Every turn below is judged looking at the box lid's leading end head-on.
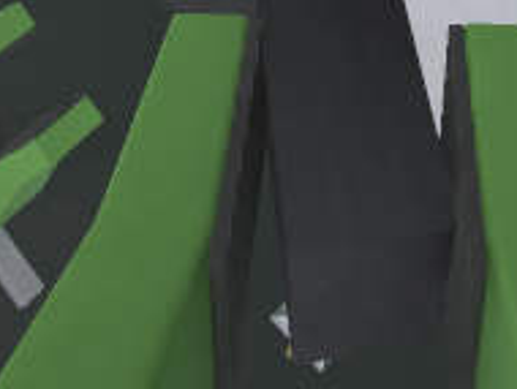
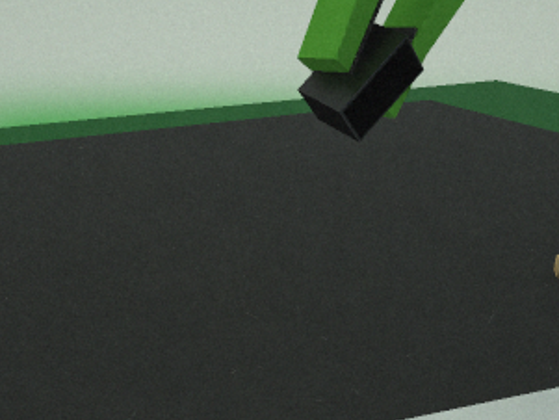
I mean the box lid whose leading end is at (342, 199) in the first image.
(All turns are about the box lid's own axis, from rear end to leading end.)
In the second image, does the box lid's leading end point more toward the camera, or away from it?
Toward
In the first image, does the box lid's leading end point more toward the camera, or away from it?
Away
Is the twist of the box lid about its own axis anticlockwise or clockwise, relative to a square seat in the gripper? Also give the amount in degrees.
Clockwise, 12°
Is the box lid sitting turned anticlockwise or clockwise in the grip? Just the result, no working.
Clockwise
